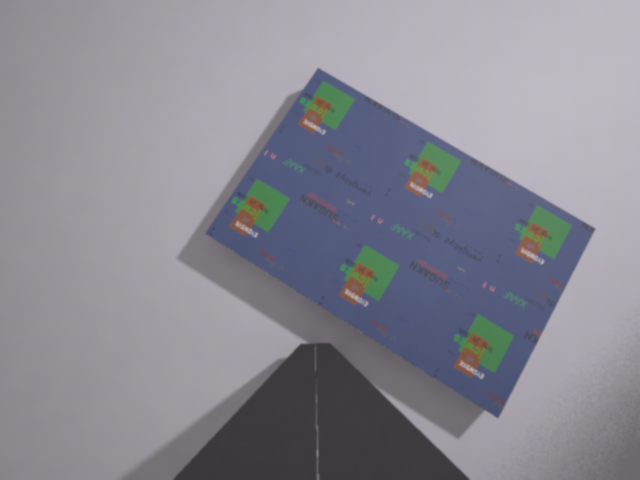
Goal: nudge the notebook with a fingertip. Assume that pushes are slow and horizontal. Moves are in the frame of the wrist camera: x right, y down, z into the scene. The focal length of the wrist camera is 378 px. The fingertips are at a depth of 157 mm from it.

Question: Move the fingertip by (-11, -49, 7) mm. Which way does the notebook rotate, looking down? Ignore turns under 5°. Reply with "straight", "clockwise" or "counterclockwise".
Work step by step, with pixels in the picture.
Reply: The push goes from (315, 361) to (291, 243).
In the picture, it goes mostly up.
The center of mass is at (398, 233).
The push's line passes left of the center of mass.
Pushing up, left of the center of mass, turns it clockwise.
Answer: clockwise
